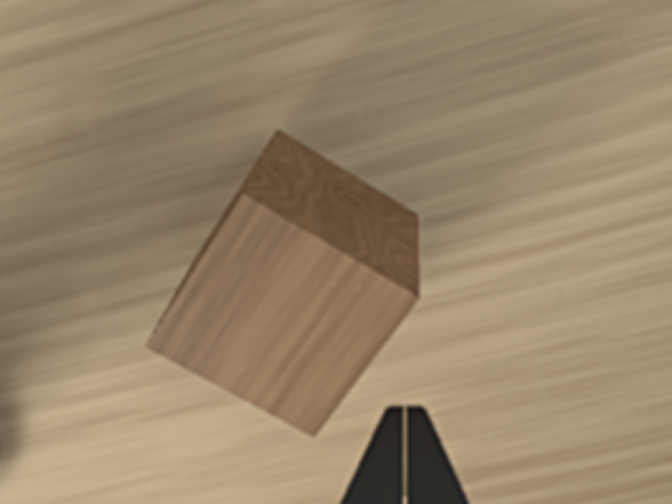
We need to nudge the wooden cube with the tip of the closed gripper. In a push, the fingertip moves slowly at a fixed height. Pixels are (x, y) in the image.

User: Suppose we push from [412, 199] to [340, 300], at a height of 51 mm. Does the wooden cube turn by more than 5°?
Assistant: Yes
